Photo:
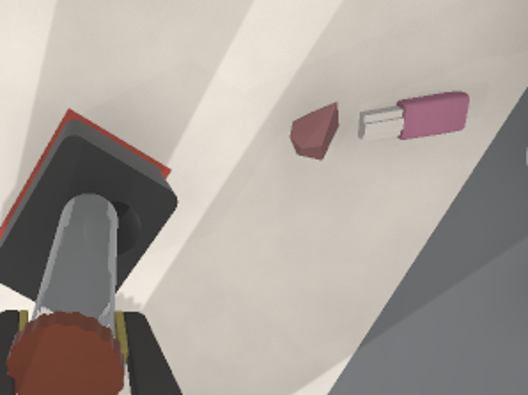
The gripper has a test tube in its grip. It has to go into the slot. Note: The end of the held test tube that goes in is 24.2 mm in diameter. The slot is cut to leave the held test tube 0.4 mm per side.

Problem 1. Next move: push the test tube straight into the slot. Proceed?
No. Tilt the test tube's rear end 5° to the right and 3° nearer to the camera, pivoting on its leading end. Move the test tube 9.1 mm to the right and 6.5 mm further from the camera. Then slide it straight in.
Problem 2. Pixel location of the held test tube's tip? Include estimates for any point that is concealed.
[89, 220]
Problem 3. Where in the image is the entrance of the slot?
[111, 229]
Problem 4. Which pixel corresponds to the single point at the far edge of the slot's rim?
[114, 255]
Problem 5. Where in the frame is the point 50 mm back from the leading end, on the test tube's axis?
[81, 270]
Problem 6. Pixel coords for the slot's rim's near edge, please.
[108, 201]
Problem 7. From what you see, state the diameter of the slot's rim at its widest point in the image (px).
58 px
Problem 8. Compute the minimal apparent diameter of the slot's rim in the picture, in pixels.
54 px
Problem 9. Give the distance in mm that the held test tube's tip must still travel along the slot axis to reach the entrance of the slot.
3.1 mm
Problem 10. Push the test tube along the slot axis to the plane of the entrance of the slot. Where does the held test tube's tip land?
[88, 217]
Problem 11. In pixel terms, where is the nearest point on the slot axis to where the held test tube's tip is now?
[112, 231]
